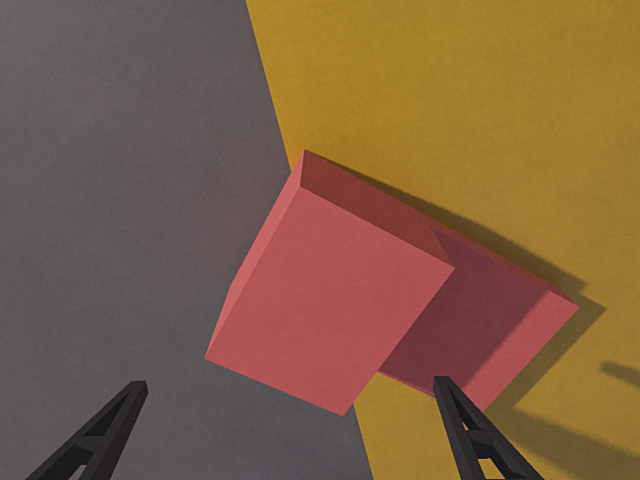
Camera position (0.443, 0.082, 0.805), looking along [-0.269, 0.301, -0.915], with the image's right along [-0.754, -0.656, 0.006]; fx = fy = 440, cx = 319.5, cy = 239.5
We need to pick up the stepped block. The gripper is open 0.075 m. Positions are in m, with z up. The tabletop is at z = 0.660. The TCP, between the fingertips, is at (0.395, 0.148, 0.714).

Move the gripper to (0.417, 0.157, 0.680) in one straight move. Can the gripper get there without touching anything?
No

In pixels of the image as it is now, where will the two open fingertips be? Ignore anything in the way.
(112, 293) and (342, 289)

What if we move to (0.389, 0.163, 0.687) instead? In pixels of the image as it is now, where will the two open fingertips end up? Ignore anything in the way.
(167, 363) and (393, 359)

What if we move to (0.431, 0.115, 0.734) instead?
(35, 252) and (457, 245)

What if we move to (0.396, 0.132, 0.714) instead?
(178, 346) and (477, 342)
